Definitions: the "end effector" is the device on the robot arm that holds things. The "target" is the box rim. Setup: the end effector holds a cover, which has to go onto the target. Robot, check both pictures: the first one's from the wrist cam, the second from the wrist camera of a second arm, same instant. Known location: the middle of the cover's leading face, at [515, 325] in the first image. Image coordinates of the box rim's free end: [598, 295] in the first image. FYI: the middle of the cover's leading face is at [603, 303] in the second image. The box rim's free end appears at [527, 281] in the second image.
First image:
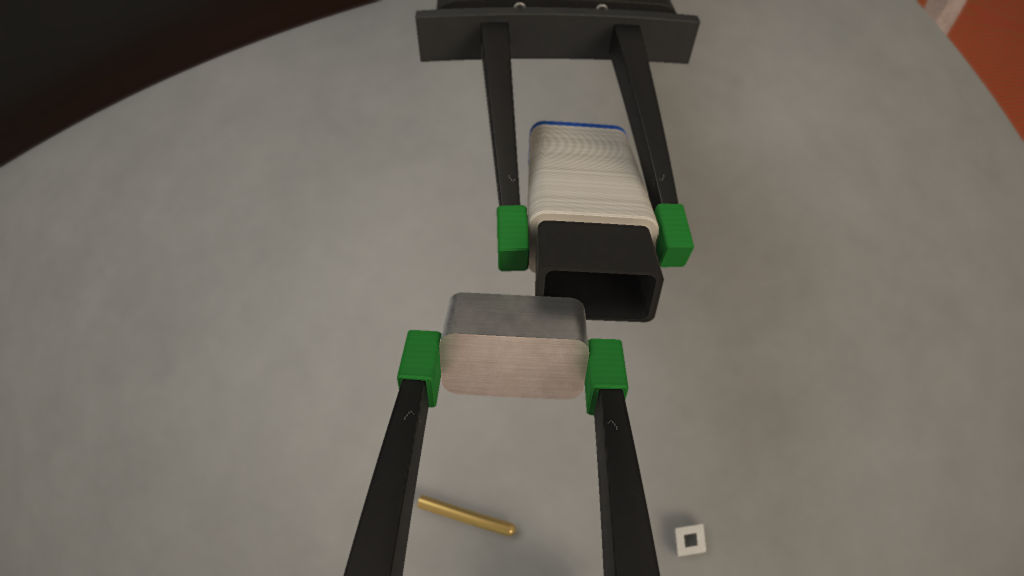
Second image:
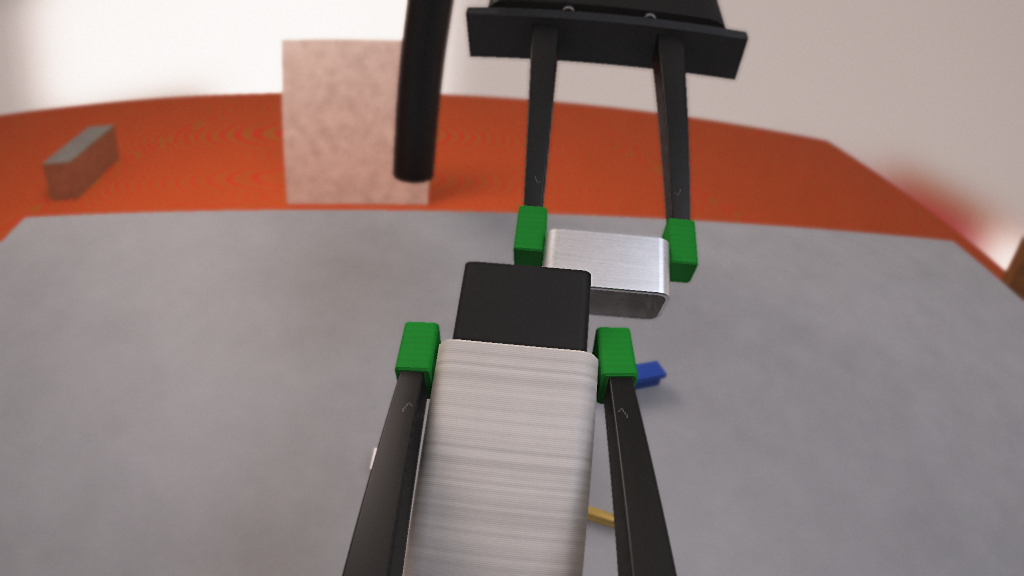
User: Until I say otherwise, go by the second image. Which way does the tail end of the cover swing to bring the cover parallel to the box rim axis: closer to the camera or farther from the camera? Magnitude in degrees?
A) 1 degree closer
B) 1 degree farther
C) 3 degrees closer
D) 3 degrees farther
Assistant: D
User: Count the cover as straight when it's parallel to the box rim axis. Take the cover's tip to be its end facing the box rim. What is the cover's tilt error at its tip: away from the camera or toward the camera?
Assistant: The tip is off by 3° away from the camera.
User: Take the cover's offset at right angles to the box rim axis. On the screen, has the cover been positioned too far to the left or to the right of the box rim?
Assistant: It has been positioned too far to the right.
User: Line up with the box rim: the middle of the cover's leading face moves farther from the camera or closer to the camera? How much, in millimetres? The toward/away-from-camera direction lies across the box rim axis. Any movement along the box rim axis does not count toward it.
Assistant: Closer, 11.5 mm
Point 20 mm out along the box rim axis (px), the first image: [605, 348]
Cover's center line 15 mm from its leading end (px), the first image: [513, 361]
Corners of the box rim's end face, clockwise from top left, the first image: [538, 266], [665, 272], [653, 322], [534, 317]
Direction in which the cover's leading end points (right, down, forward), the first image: [0.03, -0.56, 0.83]
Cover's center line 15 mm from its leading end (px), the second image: [605, 257]
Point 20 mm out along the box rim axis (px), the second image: [534, 220]
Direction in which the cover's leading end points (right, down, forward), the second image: [-0.11, 0.90, -0.41]
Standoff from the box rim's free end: 0.8 mm
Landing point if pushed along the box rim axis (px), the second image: [602, 306]
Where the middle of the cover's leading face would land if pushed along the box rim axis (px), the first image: [515, 323]
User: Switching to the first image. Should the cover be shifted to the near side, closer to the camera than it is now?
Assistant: Yes
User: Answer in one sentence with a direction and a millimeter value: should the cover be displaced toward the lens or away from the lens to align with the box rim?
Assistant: It should be displaced 8.6 mm toward the lens.
